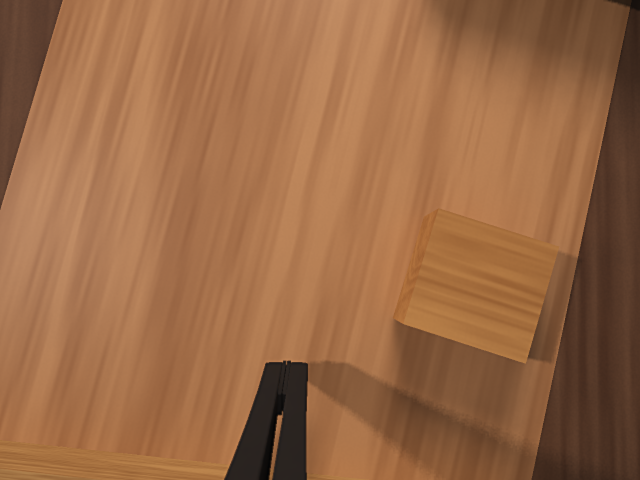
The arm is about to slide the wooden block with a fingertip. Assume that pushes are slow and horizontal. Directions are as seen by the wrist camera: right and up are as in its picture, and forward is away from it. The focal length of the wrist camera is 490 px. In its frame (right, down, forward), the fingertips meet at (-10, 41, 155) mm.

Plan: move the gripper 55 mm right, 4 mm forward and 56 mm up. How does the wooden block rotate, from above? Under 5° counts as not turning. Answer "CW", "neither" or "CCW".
CW

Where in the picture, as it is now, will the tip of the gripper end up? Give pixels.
(457, 193)

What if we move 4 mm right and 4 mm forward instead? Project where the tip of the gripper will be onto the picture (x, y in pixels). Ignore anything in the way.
(299, 366)

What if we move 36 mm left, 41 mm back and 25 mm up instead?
(118, 310)

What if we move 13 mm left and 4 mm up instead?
(244, 359)
